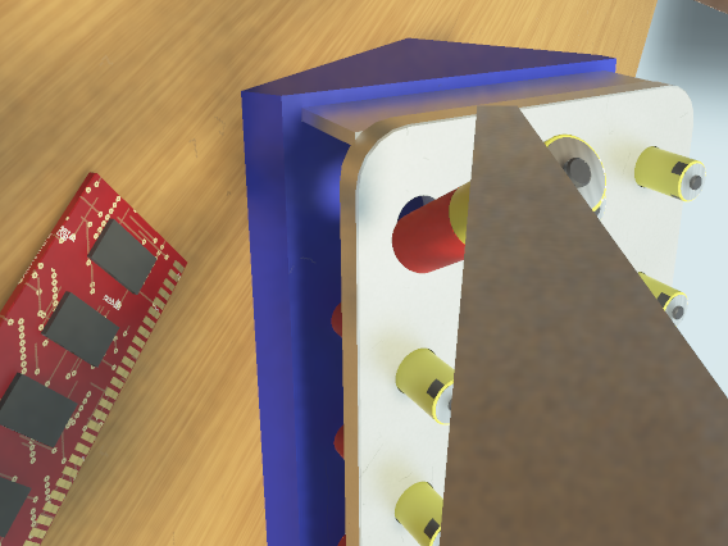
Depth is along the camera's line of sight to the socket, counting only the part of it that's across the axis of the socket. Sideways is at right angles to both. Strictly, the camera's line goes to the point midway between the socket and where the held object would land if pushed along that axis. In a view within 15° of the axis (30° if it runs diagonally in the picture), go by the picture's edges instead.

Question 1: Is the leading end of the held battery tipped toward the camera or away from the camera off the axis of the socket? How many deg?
23° away
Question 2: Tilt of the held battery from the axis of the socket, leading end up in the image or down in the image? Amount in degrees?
23° down
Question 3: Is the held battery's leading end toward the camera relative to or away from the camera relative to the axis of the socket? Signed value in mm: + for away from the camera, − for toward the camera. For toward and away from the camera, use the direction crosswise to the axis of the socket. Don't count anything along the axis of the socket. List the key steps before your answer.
Leading end at (419, 243), socket at (419, 221)
Gap along the axis ≈ 22.0 mm
Pushed straight in, it lands at (354, 203)
Its miss has a component of 64.2 px toward the camera
Scale that way ≈ 4.03 px/mm
Offset = 64.2 / 4.03 = 15.9 mm
Final answer: -15.9
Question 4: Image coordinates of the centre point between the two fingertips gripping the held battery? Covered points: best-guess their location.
(495, 189)
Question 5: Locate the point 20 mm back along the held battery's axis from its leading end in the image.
(477, 217)
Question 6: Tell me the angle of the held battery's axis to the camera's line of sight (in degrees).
28
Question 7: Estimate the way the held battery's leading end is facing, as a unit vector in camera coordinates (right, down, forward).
[-0.47, 0.26, 0.84]
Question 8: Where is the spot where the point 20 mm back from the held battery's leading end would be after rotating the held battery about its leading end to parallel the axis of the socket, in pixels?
(493, 288)
